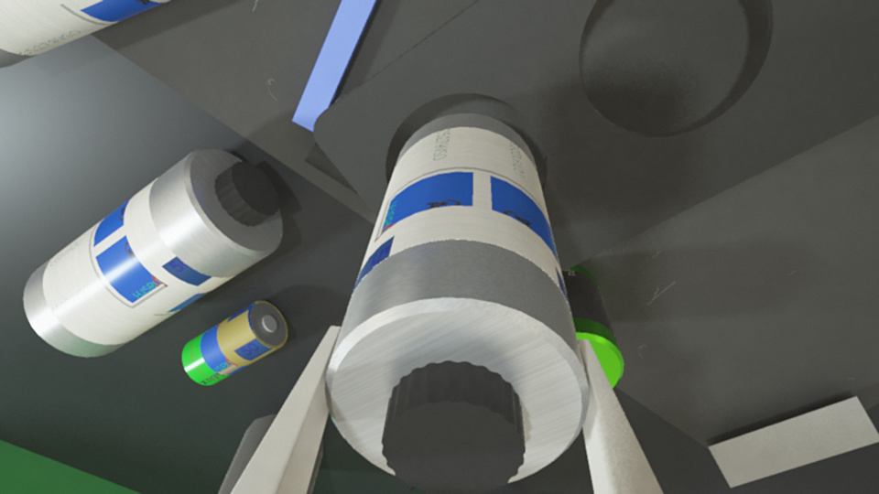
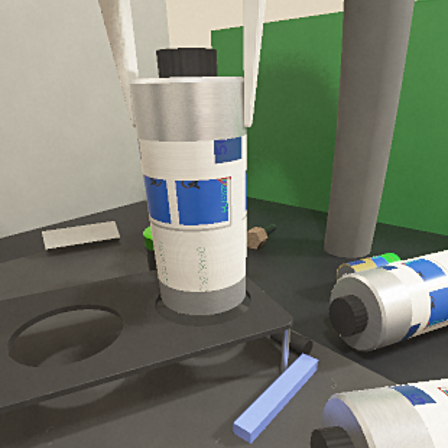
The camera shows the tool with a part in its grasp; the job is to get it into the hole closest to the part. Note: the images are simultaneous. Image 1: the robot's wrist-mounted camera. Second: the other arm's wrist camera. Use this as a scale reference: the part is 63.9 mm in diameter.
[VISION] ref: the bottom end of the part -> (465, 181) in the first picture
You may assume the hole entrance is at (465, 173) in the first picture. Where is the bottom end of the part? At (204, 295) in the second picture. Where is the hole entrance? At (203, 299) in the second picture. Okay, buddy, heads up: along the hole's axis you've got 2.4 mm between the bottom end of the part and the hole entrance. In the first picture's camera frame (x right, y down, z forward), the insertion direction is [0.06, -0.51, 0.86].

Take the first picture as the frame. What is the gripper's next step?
It's lined up and straight, so guide it straight in.
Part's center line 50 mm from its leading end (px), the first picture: (462, 235)
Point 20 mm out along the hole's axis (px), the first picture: (464, 192)
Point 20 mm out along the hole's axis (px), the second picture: (201, 275)
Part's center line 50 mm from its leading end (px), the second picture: (199, 231)
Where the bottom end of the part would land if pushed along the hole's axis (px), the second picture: (204, 298)
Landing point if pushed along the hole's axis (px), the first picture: (465, 179)
